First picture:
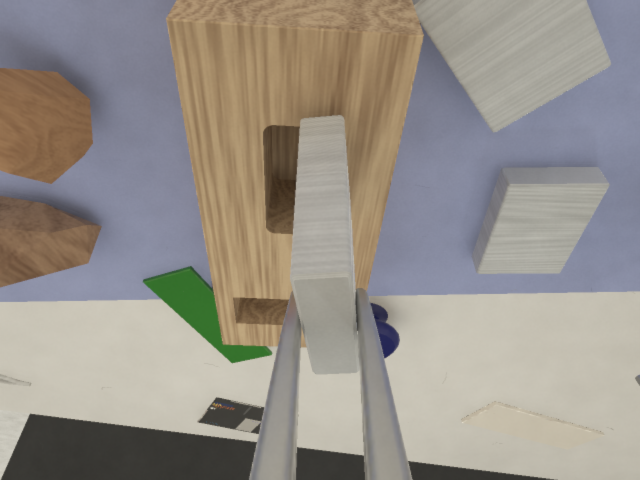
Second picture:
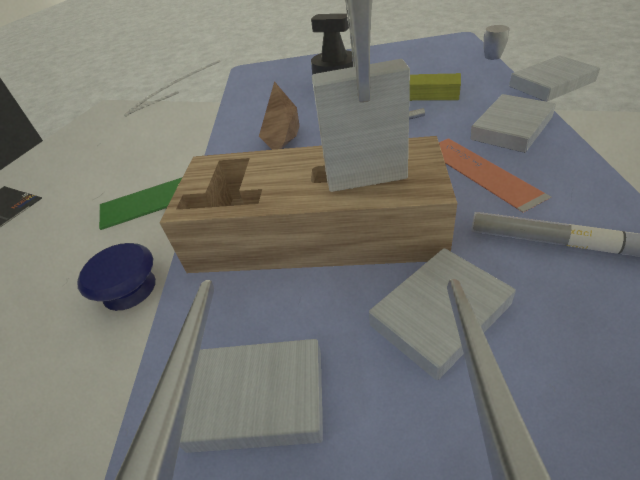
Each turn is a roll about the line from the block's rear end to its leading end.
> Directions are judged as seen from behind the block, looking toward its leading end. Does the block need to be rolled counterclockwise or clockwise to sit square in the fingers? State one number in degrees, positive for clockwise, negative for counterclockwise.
5
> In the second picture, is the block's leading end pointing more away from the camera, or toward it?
away
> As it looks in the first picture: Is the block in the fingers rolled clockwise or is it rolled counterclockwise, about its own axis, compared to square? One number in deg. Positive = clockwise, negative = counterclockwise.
-5
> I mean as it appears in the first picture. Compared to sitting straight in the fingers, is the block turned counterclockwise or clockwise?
counterclockwise
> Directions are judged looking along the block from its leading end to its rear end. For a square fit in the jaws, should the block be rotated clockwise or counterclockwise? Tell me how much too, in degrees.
counterclockwise, 5 degrees
